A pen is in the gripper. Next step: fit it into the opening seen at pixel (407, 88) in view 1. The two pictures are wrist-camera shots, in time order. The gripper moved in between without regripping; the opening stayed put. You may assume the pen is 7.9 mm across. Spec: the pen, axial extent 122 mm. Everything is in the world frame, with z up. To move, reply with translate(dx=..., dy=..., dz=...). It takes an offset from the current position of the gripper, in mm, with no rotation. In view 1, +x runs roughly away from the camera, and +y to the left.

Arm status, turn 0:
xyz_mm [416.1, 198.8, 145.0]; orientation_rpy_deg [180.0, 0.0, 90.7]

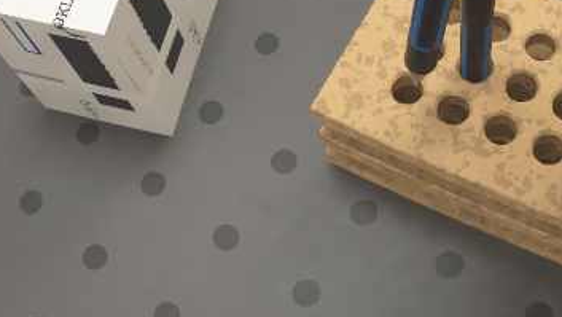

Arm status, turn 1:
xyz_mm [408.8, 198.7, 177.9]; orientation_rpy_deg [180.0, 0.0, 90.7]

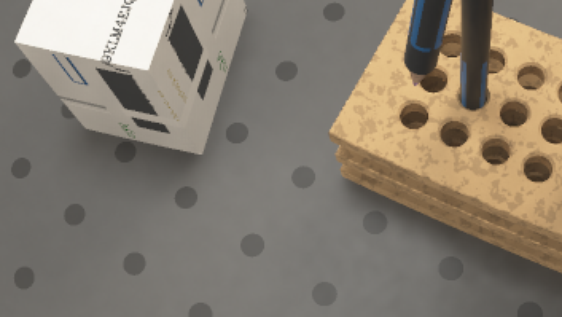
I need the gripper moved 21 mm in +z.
translate(dx=0.0, dy=0.0, dz=21.0)

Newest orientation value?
[180.0, 0.0, 90.7]

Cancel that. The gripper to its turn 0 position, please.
translate(dx=7.3, dy=0.1, dz=-32.9)
